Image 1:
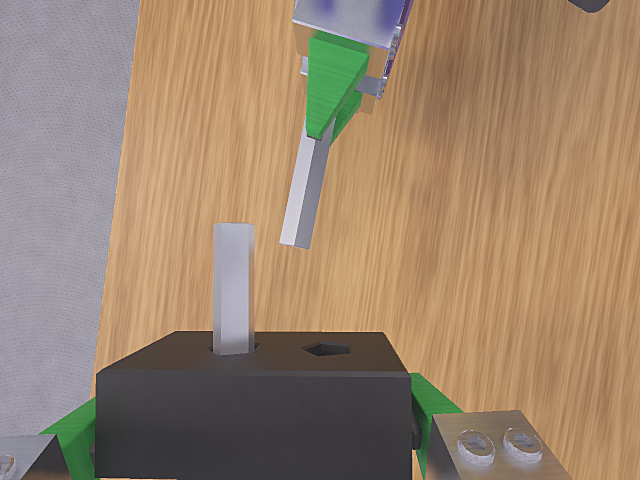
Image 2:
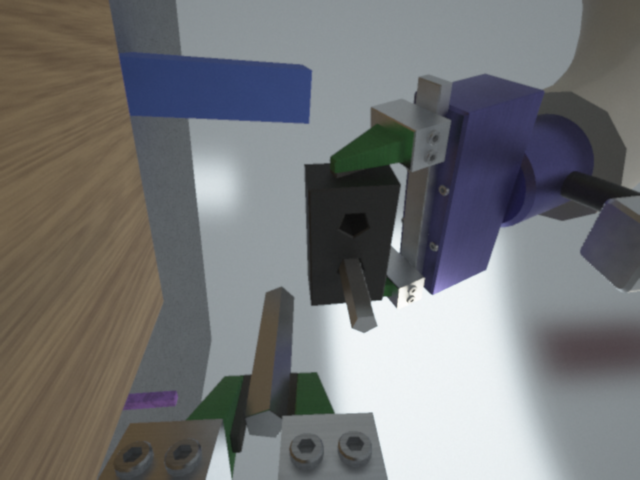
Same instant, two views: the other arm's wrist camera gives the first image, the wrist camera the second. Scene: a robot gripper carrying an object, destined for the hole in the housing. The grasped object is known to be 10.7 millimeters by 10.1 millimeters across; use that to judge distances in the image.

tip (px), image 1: x=294, y=246
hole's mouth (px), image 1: x=327, y=348
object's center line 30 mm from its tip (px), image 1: x=311, y=164
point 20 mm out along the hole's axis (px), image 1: x=327, y=270
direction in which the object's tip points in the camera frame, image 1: [-0.19, 0.98, -0.08]
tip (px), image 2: x=279, y=298
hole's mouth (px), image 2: x=354, y=224
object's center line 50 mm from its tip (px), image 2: x=265, y=421
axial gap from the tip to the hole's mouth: 26.3 mm
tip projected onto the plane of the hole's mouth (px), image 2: x=278, y=252
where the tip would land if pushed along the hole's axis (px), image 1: x=294, y=322
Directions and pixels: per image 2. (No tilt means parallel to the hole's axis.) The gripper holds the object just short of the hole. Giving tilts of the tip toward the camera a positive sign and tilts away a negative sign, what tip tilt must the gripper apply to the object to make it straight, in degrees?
+12°
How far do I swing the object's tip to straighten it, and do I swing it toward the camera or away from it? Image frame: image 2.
12°, toward the camera
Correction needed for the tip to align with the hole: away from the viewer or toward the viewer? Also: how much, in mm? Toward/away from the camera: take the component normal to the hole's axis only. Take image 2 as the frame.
toward, 8.7 mm
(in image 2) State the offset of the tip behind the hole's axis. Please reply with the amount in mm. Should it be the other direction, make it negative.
8.7
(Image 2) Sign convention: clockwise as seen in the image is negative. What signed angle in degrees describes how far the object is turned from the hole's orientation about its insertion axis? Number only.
22
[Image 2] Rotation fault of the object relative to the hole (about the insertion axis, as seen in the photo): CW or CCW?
CCW
